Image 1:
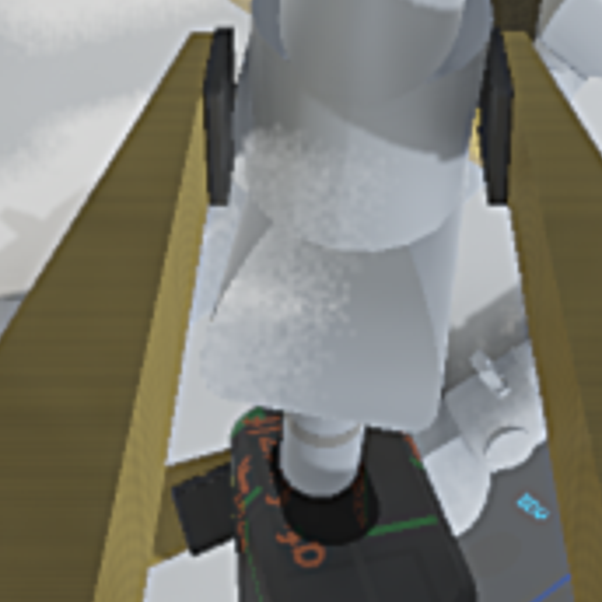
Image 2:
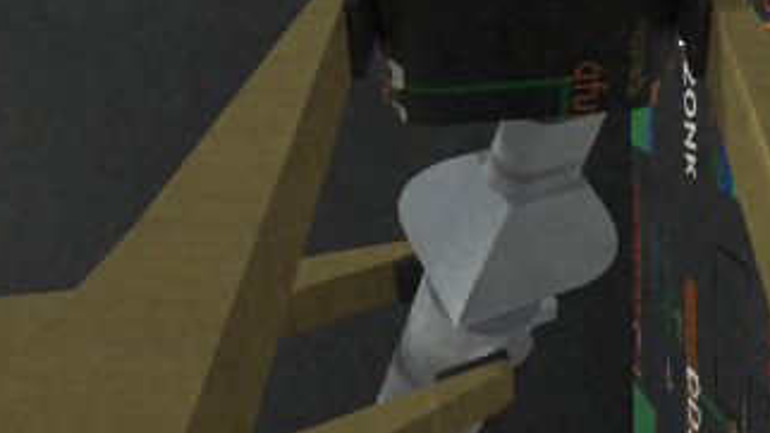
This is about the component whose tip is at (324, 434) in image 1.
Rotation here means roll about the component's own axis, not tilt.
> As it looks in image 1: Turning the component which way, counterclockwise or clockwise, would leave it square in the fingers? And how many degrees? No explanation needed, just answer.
counterclockwise, 9°
